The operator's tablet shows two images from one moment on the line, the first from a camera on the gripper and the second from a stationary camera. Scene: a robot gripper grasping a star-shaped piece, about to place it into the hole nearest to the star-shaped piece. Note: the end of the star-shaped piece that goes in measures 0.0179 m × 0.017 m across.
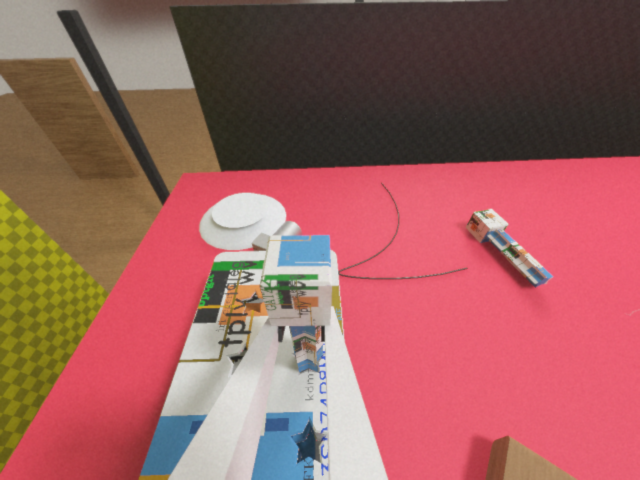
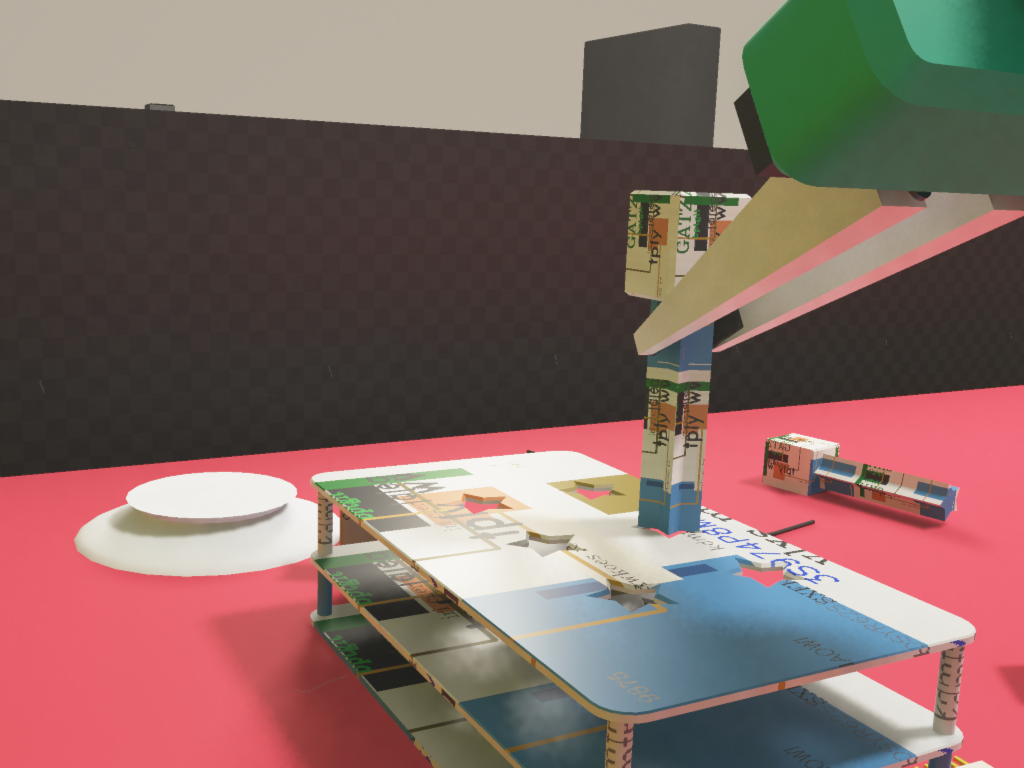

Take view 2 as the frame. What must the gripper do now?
It's lined up and straight, so slide it straight in.
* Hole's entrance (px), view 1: (309, 359)
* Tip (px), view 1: (308, 359)
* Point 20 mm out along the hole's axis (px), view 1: (307, 345)
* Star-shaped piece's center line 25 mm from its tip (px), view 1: (306, 342)
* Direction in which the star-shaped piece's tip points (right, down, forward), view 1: [0.01, 0.71, 0.71]
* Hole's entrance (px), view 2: (668, 526)
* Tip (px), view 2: (668, 525)
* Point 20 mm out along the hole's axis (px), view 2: (673, 460)
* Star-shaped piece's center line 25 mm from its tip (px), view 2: (673, 442)
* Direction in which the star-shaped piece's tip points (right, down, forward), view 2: [-0.04, 0.98, 0.18]
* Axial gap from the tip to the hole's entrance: 0 mm
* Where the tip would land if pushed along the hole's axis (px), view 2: (668, 526)
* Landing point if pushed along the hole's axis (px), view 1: (308, 359)
